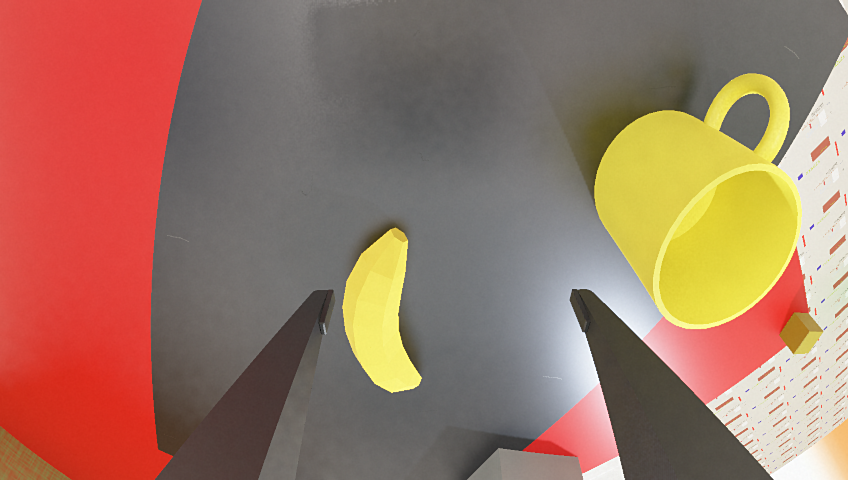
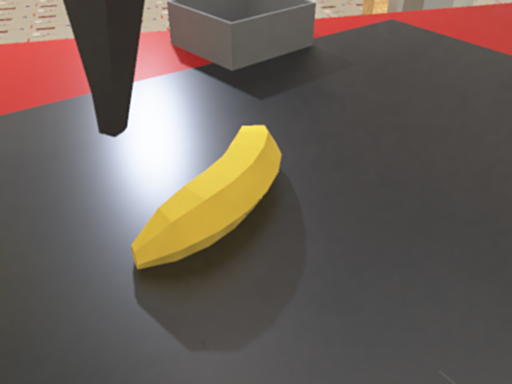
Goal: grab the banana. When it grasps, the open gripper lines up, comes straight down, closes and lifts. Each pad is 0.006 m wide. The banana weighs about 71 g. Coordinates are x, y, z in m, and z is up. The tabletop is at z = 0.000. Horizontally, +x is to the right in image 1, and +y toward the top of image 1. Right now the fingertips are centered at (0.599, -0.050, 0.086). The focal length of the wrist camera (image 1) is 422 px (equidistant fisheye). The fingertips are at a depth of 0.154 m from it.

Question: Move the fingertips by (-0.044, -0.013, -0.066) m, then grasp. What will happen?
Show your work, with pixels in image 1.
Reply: Open fingertips: (281, 233) and (447, 233)
Their height above the table: 0.020 m
Way in: clear.
Between the pads: nothing. They close 0.015 m to the side of it.
Answer: The fingers miss it, and close on air.

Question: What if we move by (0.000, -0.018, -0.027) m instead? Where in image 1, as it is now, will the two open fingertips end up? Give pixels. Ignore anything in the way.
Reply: (350, 288) and (546, 288)

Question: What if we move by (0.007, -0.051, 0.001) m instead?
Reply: (364, 385) and (560, 382)
